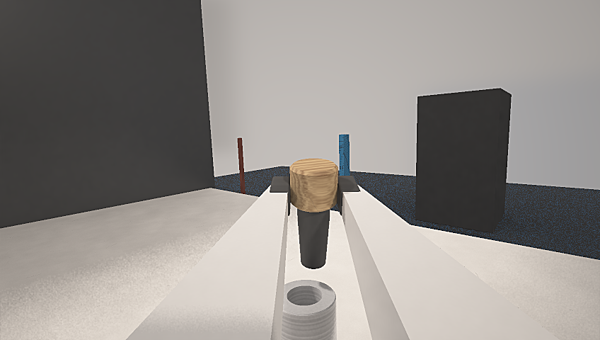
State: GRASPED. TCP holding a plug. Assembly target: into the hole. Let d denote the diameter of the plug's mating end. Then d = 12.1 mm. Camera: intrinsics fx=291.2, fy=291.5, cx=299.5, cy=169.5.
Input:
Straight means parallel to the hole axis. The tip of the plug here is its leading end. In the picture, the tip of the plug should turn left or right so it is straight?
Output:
right
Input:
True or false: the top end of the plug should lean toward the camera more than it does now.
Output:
False
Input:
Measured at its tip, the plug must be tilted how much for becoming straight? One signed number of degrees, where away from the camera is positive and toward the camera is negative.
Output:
-12°
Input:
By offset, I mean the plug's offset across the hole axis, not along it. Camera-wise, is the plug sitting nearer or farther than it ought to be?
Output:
farther
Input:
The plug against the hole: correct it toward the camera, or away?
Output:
toward the camera
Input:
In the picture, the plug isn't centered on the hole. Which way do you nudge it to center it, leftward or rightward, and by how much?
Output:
Leftward, 3.7 mm
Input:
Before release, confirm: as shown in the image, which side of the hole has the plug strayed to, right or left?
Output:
Right
